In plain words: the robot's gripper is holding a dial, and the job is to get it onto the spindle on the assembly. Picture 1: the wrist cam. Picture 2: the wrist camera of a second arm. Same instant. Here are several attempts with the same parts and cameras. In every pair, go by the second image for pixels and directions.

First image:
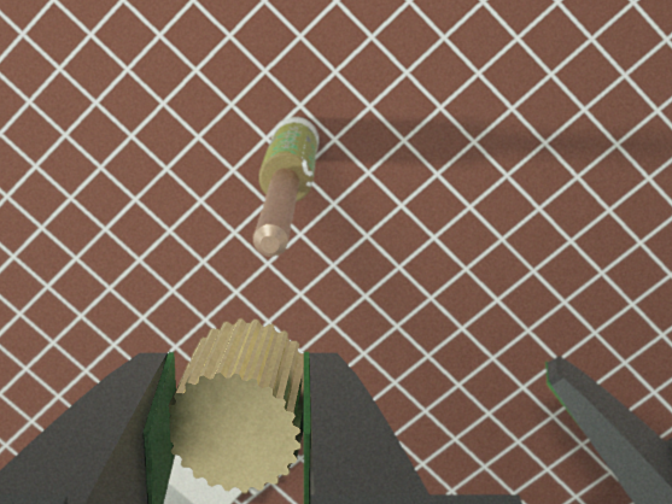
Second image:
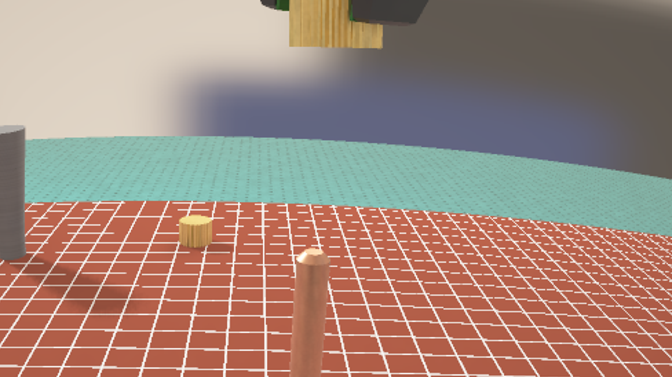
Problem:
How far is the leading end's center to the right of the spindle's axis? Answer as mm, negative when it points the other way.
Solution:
2

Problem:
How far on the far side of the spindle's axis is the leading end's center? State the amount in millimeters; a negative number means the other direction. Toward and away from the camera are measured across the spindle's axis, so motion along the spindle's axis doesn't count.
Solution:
-1

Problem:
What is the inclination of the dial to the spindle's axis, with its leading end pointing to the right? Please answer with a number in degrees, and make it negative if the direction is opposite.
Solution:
3.1

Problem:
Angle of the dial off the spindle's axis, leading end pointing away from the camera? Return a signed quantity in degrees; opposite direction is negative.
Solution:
-2.6
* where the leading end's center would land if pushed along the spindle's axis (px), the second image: (320, 254)

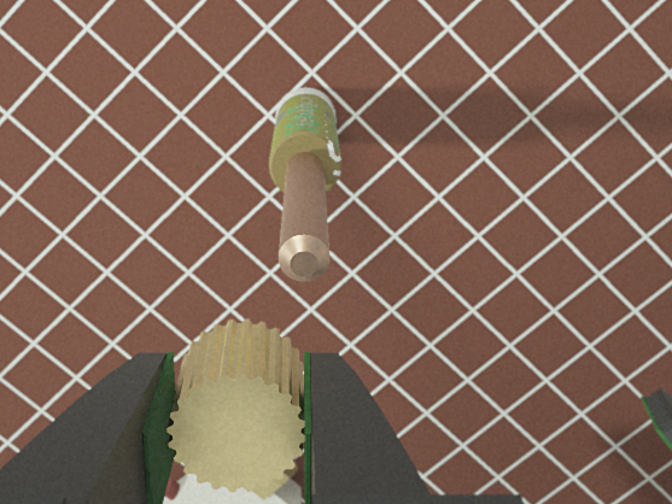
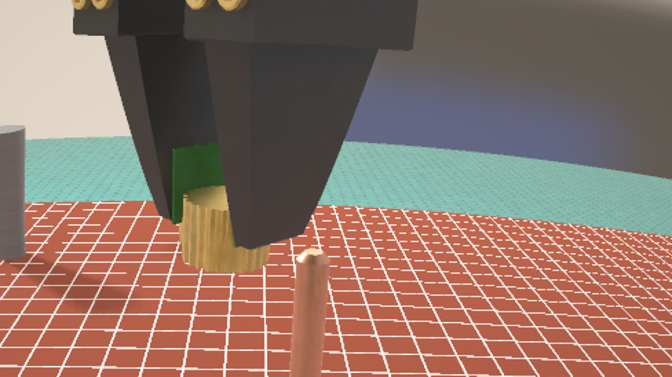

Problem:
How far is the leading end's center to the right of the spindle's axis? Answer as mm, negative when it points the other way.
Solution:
-20

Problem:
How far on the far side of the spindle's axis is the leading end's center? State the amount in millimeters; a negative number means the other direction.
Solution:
-7

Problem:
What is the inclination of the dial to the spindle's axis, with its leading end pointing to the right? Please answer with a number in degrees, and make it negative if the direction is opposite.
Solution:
-2.2

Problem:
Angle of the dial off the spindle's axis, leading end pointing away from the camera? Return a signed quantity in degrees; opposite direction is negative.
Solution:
0.6
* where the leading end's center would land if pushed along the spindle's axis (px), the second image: (225, 259)
